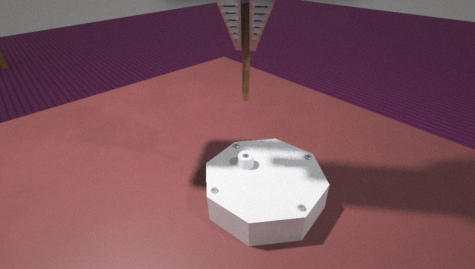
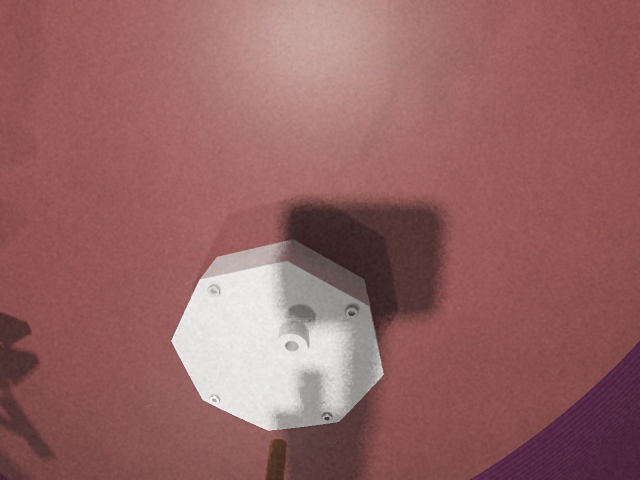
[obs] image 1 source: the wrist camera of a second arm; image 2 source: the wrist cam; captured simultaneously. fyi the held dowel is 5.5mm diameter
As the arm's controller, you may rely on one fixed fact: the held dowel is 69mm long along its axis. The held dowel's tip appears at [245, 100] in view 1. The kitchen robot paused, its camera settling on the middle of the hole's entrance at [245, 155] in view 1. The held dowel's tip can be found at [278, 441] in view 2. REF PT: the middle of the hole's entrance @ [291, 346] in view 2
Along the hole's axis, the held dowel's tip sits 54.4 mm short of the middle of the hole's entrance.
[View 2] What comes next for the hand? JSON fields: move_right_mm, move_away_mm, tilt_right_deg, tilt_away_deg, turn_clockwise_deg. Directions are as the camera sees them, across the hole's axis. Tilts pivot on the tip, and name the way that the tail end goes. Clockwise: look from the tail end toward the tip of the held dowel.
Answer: {"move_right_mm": -0.8, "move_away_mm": 0.1, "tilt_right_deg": -2, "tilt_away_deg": -1, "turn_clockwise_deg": 0}
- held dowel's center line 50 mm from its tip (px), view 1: [246, 34]
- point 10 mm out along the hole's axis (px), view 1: [245, 146]
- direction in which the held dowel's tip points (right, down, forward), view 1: [0.00, 0.84, 0.54]
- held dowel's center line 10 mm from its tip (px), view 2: [275, 466]
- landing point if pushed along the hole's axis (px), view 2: [293, 346]
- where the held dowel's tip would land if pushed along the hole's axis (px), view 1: [246, 154]
